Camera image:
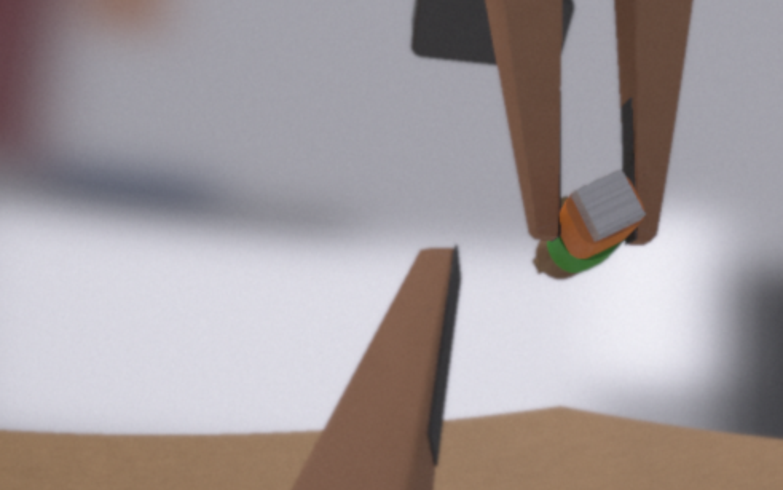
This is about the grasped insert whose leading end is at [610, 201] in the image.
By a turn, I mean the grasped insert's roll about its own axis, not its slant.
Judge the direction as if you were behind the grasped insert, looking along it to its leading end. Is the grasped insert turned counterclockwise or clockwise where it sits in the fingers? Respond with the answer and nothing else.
Clockwise
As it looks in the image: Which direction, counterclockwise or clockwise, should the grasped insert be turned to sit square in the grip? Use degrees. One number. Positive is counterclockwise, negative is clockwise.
-27
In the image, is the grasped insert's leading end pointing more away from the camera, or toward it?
Toward
